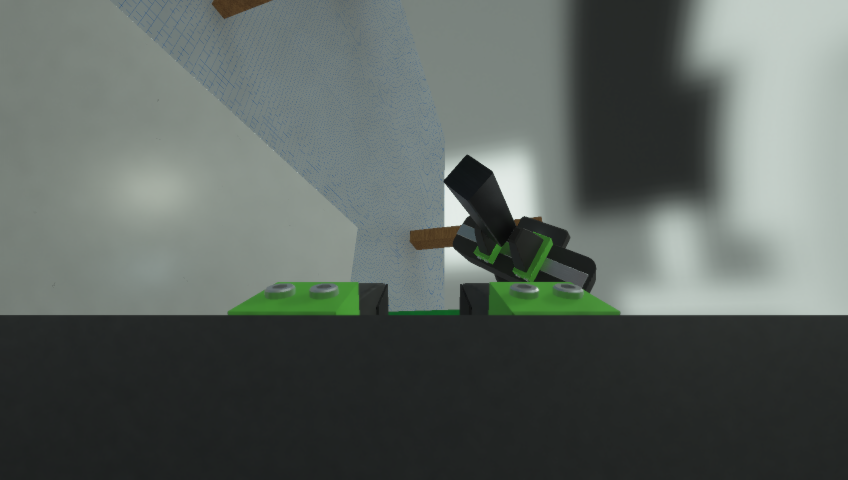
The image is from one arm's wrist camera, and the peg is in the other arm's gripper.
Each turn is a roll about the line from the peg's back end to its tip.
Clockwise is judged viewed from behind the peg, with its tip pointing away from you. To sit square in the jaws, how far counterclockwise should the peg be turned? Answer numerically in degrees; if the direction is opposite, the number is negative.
-15
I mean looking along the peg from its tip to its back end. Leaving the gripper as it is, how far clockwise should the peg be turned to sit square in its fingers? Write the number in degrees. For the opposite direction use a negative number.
-15
